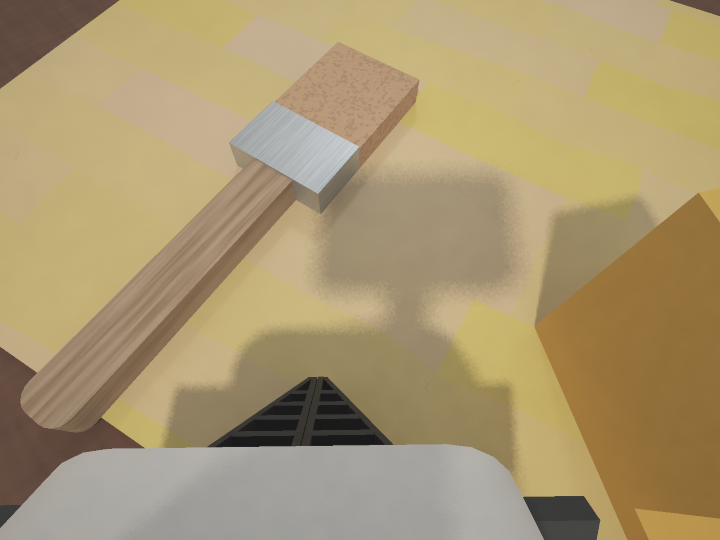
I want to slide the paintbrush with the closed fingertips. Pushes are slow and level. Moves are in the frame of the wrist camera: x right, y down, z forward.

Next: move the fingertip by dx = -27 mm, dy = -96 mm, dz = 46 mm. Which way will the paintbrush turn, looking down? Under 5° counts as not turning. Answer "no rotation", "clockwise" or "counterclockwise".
no rotation

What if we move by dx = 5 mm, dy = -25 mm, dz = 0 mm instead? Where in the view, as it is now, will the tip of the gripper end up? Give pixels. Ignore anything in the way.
(335, 301)

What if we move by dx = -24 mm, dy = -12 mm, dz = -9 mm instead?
(228, 350)
